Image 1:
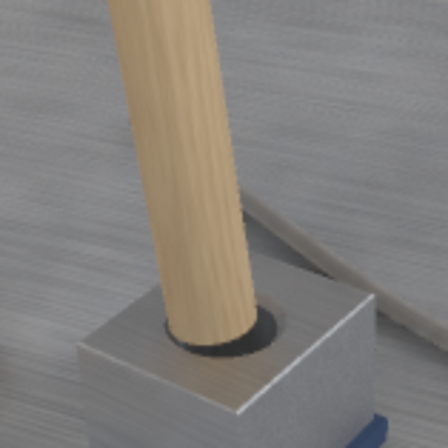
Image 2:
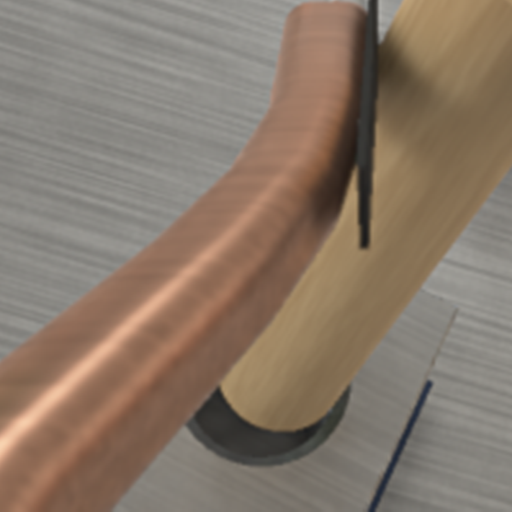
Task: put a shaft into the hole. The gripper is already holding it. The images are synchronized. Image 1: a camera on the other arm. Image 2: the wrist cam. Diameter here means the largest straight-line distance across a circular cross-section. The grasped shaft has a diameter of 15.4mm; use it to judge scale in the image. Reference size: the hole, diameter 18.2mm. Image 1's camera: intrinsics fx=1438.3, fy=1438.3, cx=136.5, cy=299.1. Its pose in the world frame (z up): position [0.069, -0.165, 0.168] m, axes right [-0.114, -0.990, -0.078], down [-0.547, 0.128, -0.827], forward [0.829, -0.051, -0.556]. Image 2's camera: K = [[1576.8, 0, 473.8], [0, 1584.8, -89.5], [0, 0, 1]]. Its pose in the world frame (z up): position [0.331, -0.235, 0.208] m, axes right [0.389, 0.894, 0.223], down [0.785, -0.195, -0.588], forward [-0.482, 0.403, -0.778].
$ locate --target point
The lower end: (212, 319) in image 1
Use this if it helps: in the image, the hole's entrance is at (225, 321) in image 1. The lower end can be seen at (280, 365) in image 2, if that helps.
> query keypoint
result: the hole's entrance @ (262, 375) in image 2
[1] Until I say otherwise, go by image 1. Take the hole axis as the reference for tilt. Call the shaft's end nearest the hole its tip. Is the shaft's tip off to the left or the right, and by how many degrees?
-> The right, 5°
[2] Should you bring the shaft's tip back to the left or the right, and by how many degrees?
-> The left, 5°
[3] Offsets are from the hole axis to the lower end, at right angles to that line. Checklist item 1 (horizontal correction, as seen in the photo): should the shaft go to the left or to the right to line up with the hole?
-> Right
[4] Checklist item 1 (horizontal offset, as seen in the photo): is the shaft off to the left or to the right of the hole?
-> Left
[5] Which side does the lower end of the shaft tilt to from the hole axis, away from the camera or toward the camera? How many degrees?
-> toward, 2 degrees
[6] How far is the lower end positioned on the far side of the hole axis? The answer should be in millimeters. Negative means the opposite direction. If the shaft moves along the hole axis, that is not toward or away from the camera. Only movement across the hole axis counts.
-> -0.5
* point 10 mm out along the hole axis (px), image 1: (222, 273)
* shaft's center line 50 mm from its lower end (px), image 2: (398, 181)
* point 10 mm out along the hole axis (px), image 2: (273, 344)
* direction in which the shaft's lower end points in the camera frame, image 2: [-0.32, 0.57, 0.76]
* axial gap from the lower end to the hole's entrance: 0.9 mm
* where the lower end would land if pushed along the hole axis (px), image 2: (279, 368)
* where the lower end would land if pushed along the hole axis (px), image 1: (213, 323)
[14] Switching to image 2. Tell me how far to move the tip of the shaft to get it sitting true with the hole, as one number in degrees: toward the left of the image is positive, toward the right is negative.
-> -6°
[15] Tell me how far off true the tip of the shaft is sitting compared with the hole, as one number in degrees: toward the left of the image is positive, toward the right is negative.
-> 6°
